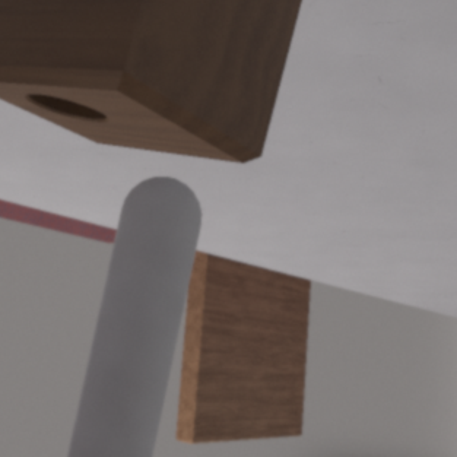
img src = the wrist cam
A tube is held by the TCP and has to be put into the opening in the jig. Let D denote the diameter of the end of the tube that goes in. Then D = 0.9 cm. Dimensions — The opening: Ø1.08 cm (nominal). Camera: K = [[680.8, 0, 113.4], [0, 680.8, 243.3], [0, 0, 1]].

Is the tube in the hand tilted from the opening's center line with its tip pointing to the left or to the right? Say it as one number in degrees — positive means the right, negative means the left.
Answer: -2

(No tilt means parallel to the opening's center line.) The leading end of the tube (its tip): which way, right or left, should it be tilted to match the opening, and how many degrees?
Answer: Right, 2°

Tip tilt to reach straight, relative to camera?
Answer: 4° toward the camera.

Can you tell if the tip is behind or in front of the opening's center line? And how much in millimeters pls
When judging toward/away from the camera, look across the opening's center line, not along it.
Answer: in front, 15 mm
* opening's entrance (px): [67, 108]
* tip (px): [169, 178]
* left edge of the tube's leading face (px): [161, 176]
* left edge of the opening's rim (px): [27, 98]
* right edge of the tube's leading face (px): [177, 180]
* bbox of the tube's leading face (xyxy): [161, 176, 177, 180]
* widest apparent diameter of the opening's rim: 82 px
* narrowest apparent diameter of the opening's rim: 15 px
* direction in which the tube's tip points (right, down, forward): [0.21, -0.97, 0.07]

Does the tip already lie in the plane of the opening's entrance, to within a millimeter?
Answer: no
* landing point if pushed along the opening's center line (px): [186, 114]
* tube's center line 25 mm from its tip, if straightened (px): [112, 397]
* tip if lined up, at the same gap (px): [53, 162]
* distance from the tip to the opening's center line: 21 mm
